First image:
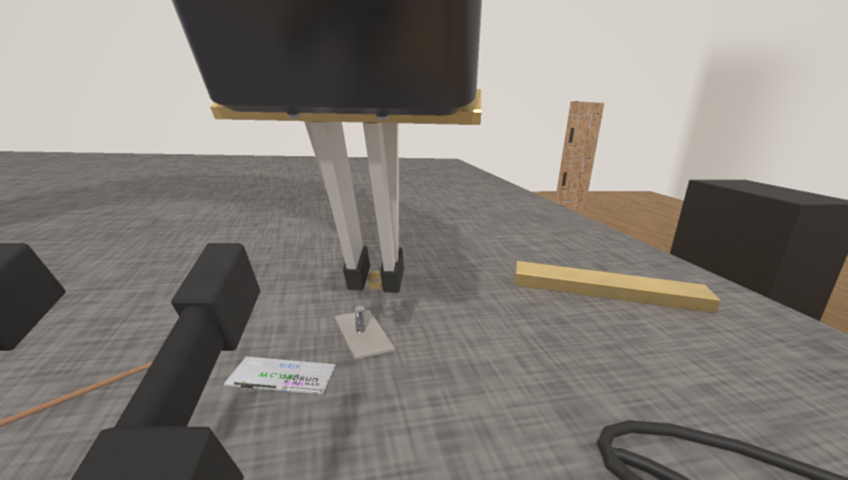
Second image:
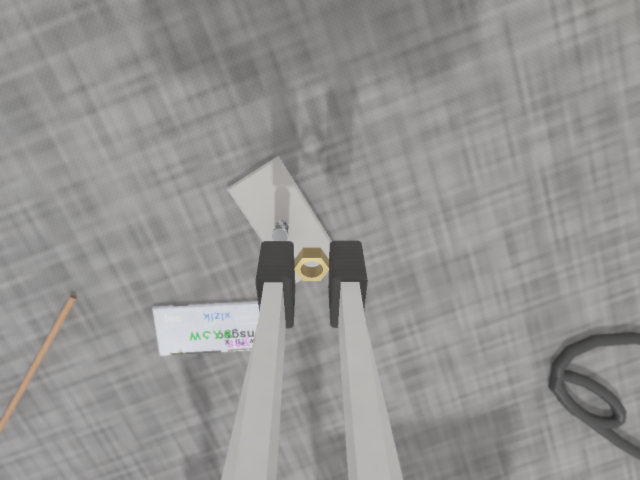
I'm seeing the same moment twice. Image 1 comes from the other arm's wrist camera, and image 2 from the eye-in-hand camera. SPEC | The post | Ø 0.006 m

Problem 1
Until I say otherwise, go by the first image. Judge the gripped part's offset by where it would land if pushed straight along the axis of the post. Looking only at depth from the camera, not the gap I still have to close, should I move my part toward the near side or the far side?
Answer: Toward the far side.
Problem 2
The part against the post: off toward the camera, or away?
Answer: toward the camera
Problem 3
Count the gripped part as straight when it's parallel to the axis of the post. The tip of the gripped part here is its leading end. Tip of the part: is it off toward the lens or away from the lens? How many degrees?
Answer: Away from the lens, 23°
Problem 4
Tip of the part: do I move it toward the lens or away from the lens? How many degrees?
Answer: Toward the lens, 23°
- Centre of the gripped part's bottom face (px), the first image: x=377, y=283
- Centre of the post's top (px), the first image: x=360, y=308
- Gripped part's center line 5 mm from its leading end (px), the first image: x=376, y=277
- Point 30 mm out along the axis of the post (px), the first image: x=359, y=262
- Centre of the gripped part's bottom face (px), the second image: x=311, y=258
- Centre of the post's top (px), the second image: x=280, y=236
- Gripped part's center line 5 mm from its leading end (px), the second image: x=311, y=269
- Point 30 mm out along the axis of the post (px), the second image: x=275, y=262
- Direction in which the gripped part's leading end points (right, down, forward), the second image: [-0.02, -0.62, 0.78]
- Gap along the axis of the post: 1.9 cm
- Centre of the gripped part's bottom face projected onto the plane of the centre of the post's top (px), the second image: x=310, y=243
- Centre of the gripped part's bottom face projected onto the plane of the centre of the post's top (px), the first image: x=376, y=311
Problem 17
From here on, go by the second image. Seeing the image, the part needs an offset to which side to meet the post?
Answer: The left
